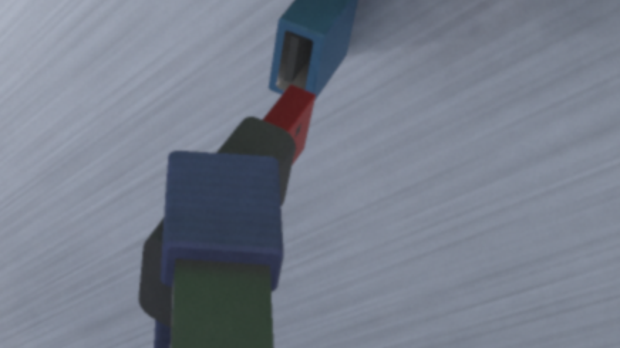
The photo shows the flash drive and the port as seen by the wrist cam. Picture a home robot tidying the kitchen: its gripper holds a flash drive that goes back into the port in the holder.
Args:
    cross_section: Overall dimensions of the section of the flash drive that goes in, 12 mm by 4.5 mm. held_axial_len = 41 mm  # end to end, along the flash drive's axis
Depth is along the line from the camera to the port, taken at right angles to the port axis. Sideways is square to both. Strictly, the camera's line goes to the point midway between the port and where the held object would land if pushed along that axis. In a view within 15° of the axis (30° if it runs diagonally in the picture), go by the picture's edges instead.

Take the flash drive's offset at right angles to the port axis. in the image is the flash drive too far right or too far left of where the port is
too far right
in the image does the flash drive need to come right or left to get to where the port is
left
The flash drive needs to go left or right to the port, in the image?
Left
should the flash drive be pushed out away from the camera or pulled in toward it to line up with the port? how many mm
pulled in toward the camera, 1.7 mm
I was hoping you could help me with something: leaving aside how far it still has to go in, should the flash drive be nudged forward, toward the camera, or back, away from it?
forward
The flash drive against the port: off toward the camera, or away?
away
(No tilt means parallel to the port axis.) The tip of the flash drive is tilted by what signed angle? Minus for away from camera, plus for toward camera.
-1.7°
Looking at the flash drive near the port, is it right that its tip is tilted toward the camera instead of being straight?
No
